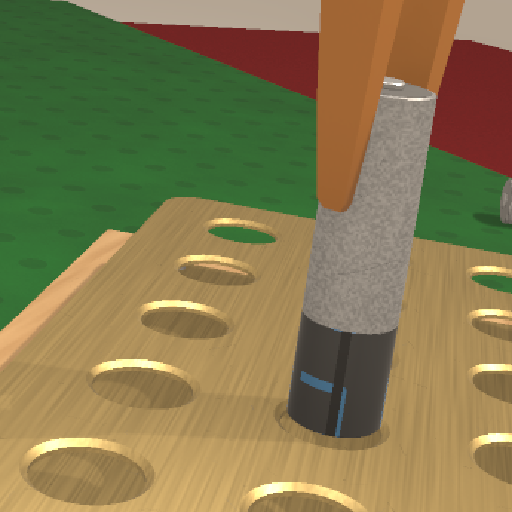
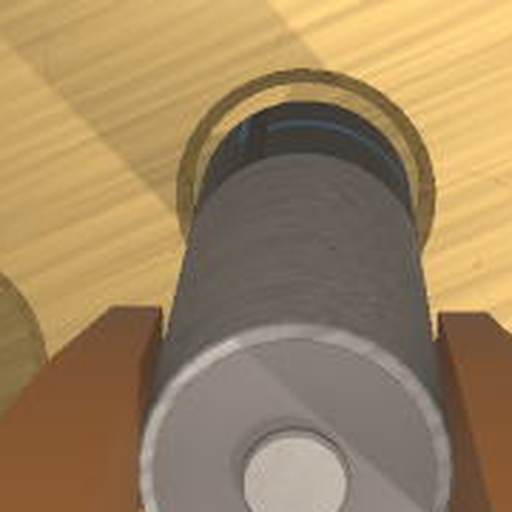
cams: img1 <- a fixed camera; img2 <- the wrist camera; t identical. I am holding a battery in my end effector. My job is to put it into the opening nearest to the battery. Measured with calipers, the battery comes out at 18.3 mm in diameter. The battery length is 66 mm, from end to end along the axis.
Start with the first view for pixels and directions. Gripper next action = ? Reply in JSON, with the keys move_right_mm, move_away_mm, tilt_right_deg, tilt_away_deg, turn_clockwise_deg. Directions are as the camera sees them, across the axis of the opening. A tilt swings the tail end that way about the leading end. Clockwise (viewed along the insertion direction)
{"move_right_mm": -0.2, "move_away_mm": 0.1, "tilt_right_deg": 0, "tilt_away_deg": 0, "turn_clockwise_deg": 0}
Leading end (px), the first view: (333, 417)
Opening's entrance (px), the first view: (331, 421)
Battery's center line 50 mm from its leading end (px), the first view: (374, 166)
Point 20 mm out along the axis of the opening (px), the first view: (348, 324)
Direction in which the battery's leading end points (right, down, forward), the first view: [-0.14, 0.97, 0.20]
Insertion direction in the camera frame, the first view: [-0.14, 0.97, 0.20]
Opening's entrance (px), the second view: (305, 198)
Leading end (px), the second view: (305, 204)
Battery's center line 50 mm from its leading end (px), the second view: (298, 392)
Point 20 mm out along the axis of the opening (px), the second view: (304, 260)
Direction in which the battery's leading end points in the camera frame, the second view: [0.01, -0.33, 0.95]
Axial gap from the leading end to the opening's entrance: 1.1 mm
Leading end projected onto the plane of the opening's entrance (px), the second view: (305, 201)
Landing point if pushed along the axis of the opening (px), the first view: (332, 422)
